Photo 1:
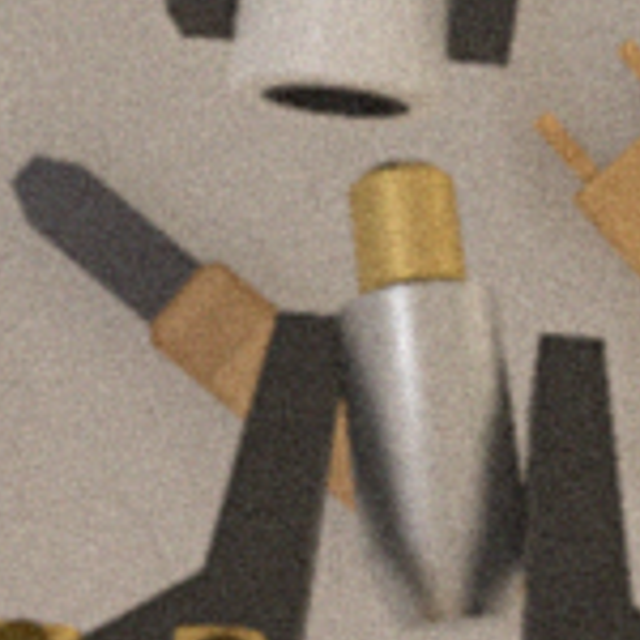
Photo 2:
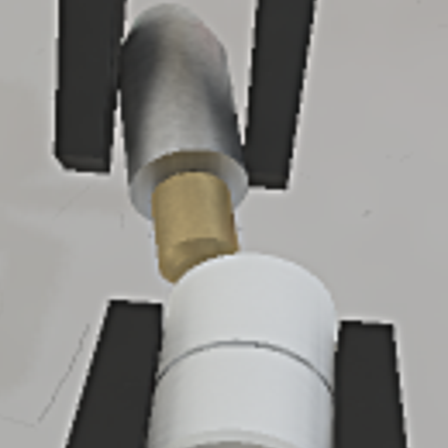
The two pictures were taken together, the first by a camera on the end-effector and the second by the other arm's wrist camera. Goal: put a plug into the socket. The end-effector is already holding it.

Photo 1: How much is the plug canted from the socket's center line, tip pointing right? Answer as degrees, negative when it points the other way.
-11
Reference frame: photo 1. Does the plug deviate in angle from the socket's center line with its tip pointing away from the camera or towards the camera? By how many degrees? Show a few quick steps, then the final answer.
If it were straight, the plug would be seen about 80° from end-on
It's seen about 69° from end-on
Its back end leans 80 - 69 = 11° towards the camera, so its tip points away from the camera
Answer: 11° away
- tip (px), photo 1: (399, 173)
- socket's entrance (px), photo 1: (336, 101)
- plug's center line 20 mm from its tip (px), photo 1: (423, 367)
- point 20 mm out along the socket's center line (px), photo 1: (316, 301)
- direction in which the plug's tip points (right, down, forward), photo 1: [-0.13, -0.95, 0.28]
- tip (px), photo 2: (201, 273)
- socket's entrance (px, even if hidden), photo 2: (252, 314)
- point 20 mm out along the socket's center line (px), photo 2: (261, 212)
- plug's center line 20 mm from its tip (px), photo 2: (184, 156)
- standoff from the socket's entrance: 6.6 mm
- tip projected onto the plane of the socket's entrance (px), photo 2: (196, 308)
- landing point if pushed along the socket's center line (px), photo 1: (405, 108)
